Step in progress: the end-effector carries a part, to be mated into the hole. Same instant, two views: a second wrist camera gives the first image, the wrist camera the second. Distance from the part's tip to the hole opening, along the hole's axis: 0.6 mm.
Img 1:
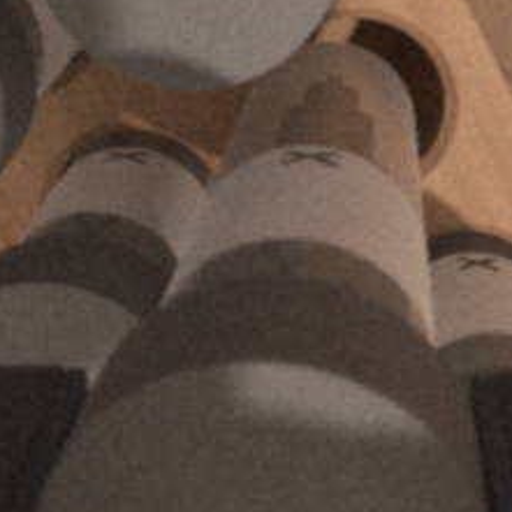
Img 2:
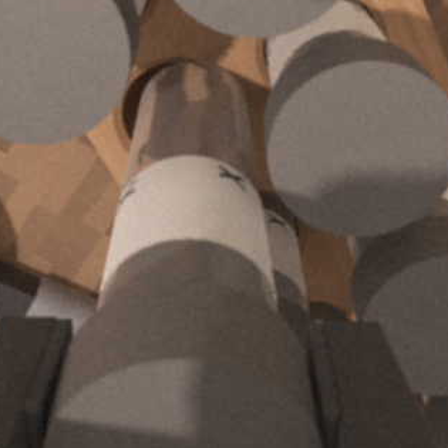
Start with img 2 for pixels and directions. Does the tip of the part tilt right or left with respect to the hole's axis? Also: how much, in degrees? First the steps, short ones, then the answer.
Tip at (193, 110)
50 mm back along its center line: (190, 209)
If it were straight, that would be at (181, 207)
The difference has a component of 9.2 px right
At about 5.28 px/mm, that's 9.2 / 5.28 = 1.7 mm
Its rear end leans asin(1.7 / 50) = 2° that way, so its tip points left
So: left, 2°
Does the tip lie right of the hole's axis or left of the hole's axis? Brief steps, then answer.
Tip at (193, 110), hole at (176, 118)
Gap along the axis ≈ 0.6 mm
Pushed straight in, it lands at (193, 109)
Its miss has a component of 15.9 px right
Scale that way ≈ 3.96 px/mm
Offset = 15.9 / 3.96 = 4.0 mm
So: right
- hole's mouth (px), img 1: (357, 107)
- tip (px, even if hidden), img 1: (329, 122)
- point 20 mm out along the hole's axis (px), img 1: (358, 147)
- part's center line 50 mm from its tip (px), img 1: (311, 242)
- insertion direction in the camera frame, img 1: [0.01, -0.26, 0.97]
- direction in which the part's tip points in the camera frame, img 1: [0.04, -0.25, 0.97]
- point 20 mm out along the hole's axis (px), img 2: (170, 150)
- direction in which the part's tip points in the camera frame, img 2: [-0.02, -0.41, 0.91]
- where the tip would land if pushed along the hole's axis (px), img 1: (329, 121)
